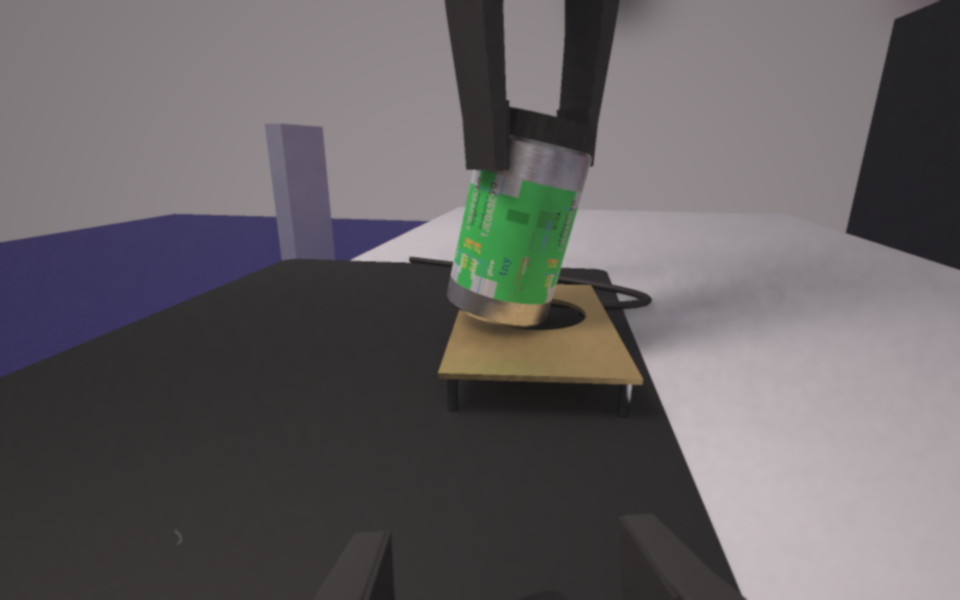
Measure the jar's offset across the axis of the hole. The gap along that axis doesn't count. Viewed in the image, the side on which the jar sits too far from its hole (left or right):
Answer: Left
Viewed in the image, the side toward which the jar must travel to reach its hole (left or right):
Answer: Right
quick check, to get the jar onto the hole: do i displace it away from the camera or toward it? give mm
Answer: away from the camera, 15 mm
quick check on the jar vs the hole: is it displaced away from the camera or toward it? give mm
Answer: toward the camera, 15 mm
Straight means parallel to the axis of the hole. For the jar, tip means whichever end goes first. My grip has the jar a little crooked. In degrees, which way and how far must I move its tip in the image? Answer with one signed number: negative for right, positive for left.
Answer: -13°
